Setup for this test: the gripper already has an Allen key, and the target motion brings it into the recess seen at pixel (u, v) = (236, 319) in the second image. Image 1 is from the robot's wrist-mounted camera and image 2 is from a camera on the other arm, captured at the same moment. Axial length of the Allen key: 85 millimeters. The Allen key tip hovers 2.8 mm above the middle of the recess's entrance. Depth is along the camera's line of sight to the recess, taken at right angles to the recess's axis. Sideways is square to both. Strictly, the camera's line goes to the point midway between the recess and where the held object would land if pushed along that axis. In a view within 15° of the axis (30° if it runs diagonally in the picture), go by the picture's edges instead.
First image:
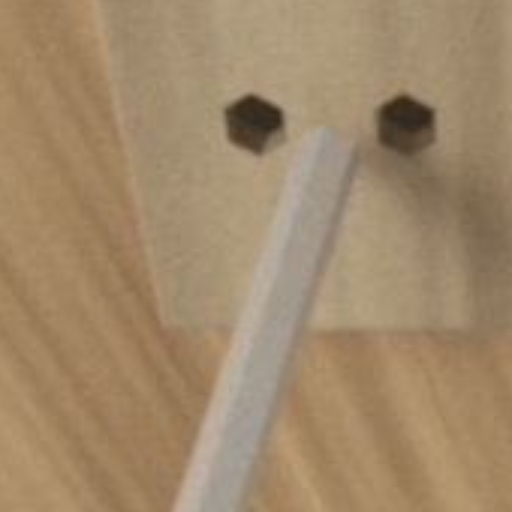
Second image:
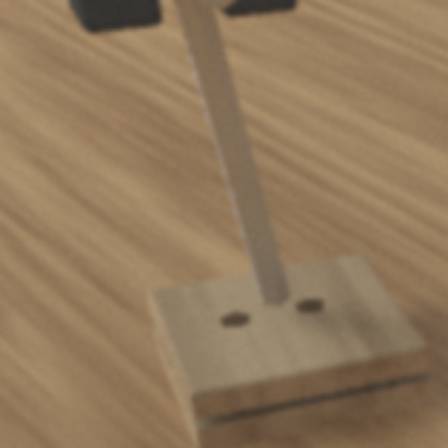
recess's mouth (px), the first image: (255, 125)
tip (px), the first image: (332, 144)
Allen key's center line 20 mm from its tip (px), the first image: (259, 365)
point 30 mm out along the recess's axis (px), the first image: (176, 336)
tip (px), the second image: (275, 296)
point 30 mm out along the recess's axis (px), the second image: (211, 124)
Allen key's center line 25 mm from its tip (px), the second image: (244, 184)
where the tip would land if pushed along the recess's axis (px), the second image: (277, 312)
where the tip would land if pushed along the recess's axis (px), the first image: (337, 128)
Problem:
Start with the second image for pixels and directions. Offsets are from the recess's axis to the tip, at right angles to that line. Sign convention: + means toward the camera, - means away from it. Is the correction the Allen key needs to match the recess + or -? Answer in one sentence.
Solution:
The correction is +.
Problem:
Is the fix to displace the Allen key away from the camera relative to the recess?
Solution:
No
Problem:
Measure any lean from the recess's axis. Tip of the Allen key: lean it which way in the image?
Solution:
Left
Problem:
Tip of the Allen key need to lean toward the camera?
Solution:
Yes
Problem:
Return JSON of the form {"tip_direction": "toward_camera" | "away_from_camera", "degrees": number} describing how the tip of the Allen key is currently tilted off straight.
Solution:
{"tip_direction": "away_from_camera", "degrees": 25}
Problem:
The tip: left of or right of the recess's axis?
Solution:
right
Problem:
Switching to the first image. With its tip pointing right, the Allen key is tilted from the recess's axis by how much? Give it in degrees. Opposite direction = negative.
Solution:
0
